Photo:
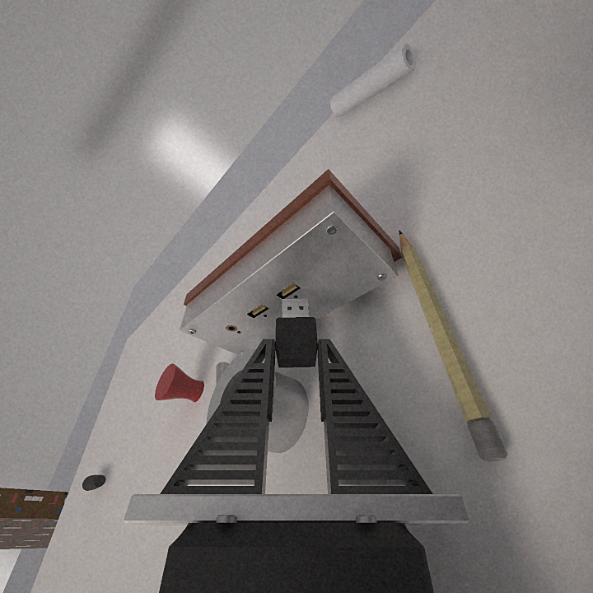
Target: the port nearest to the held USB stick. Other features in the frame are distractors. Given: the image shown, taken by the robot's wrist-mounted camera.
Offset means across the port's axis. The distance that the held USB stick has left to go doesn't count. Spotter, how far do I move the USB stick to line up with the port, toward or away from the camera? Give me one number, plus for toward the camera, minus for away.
-2.2 mm
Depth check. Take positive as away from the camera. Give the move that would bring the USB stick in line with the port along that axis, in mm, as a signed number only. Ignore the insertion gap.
+2.2
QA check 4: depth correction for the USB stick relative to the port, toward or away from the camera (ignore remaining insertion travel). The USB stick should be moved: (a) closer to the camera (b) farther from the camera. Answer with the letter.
b
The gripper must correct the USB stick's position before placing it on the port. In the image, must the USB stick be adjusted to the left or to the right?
To the left
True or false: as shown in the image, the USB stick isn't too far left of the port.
True
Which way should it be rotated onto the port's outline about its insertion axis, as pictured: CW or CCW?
CCW
